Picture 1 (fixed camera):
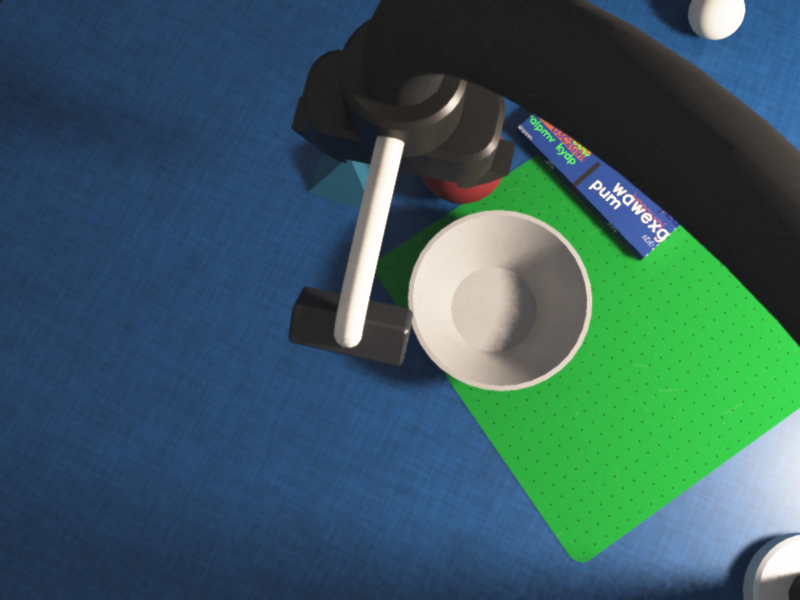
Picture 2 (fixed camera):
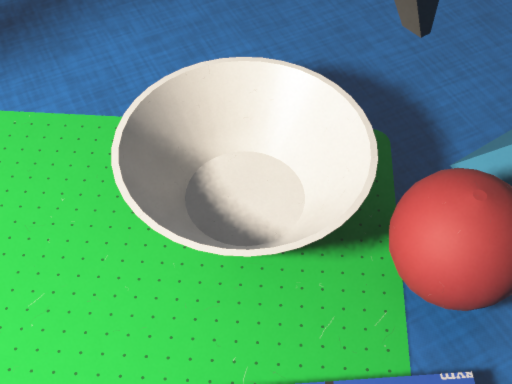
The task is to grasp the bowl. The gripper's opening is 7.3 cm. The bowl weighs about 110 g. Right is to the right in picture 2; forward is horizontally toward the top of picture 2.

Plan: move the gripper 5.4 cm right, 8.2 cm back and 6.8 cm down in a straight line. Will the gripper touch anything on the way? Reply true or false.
false
